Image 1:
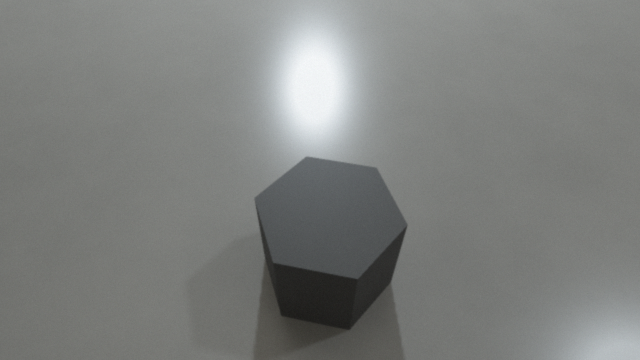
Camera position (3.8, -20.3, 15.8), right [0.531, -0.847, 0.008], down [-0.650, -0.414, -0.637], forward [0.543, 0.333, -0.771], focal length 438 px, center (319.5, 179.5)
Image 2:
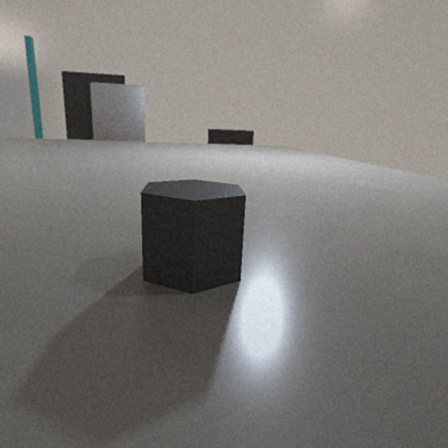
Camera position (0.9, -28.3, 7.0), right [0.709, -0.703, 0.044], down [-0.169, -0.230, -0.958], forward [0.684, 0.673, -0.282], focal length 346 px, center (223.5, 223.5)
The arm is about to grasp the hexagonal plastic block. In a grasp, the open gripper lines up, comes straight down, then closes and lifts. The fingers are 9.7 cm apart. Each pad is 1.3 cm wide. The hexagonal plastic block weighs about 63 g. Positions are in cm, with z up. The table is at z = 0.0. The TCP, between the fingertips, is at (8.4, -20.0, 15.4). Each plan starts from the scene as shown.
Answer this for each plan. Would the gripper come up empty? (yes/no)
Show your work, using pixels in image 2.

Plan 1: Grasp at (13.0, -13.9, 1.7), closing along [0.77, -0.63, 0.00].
Open fingertips: (103, 218) and (277, 221)
Their height above the table: 1.7 cm
Way in: clear.
The fingers overlap it by 2.4 cm from their tips.
They meet a corner or a slope.
That's too steep for friction to hold.
Answer: yes

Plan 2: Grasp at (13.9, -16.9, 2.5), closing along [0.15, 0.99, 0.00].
Open fingertips: (193, 196) and (318, 242)
Their height above the table: 2.5 cm
Way in: clear.
The fingers overlap it by 1.6 cm from their tips.
They meet a corner or a slope.
That's too steep for friction to hold.
Answer: yes
